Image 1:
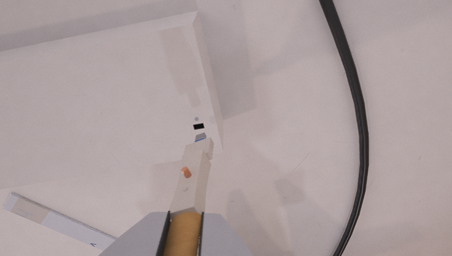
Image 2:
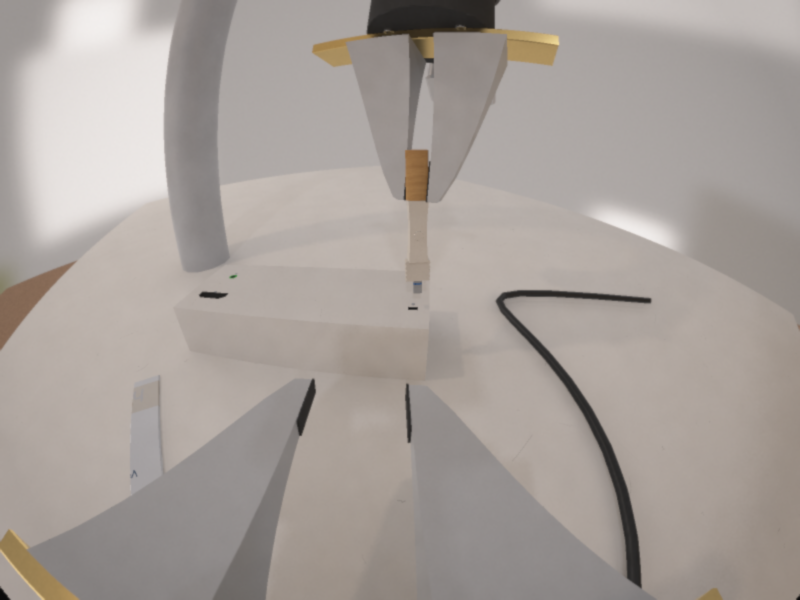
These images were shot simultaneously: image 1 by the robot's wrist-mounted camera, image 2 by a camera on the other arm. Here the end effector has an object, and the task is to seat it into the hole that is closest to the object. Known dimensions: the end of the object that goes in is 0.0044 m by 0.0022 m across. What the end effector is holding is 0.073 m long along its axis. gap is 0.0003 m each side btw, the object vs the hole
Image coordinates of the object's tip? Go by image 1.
x=201, y=135
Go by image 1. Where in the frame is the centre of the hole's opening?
x=198, y=126
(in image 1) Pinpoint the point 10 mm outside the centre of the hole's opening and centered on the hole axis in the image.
x=197, y=137
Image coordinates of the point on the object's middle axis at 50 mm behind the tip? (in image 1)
x=185, y=221
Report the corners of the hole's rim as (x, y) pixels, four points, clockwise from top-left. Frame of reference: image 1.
x=193, y=124, x=203, y=123, x=204, y=128, x=194, y=129
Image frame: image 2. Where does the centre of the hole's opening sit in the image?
x=412, y=308
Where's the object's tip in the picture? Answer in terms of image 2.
x=417, y=292
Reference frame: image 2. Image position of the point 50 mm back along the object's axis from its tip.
x=417, y=197
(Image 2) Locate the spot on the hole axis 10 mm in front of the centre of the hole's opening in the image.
x=413, y=292
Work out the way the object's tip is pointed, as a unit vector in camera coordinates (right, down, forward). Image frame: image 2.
[0.02, 0.89, 0.46]
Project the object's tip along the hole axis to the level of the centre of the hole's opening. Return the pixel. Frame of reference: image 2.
x=416, y=308
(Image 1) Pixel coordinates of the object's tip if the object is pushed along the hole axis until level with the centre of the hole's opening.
x=202, y=124
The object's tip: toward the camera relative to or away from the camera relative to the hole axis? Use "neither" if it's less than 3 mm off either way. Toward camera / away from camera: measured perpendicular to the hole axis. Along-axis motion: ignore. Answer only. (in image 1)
neither
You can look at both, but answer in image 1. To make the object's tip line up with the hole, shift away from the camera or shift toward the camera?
away
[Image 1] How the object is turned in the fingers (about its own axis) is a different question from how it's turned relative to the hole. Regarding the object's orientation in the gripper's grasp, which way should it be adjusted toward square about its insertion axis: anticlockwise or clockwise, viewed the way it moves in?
Clockwise
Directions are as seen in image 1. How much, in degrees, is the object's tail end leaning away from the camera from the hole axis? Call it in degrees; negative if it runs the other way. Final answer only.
0
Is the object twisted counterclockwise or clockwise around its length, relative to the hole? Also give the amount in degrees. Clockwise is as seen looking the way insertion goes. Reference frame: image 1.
Can't tell exactly from this view: somewhere between 15° clockwise and 16° counterclockwise. I'd look again from closer, or from another side.
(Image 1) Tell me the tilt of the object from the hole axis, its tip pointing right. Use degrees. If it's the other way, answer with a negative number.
2
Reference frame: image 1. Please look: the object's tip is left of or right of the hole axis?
right
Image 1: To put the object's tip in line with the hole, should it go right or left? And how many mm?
left, 2 mm
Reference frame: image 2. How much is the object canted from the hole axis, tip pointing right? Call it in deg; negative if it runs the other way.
2
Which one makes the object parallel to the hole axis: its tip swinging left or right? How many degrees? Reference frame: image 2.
left, 2°
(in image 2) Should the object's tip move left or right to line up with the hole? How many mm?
left, 2 mm
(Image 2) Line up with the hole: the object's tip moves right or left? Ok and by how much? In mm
left, 2 mm
